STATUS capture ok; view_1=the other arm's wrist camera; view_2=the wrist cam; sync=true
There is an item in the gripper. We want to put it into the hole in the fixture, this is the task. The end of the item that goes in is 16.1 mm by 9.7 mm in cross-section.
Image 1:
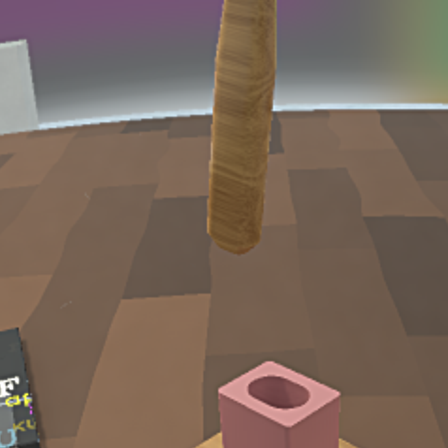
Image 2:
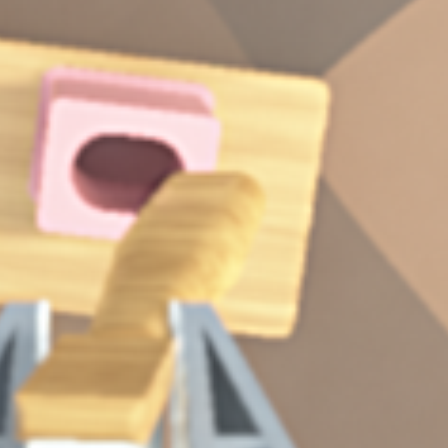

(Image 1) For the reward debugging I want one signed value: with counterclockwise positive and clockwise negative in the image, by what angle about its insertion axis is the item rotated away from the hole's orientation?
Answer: 8°
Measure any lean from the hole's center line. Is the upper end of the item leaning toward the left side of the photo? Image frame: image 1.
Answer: No
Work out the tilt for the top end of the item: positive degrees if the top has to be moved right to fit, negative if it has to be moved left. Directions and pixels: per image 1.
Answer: -7°
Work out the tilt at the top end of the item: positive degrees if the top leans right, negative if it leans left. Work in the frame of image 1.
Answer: +7°
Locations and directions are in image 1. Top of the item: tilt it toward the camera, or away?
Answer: Away
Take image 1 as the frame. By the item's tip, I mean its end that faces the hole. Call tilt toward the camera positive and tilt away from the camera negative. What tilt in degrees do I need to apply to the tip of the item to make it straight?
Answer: +7°
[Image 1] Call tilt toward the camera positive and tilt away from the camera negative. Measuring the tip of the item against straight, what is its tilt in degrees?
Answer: -7°
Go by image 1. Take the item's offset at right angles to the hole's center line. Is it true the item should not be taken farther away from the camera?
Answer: Yes
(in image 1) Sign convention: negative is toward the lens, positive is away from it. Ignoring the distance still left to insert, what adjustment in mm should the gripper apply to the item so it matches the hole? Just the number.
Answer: -4.2
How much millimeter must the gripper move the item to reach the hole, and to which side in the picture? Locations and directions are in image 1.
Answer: 11.1 mm to the right
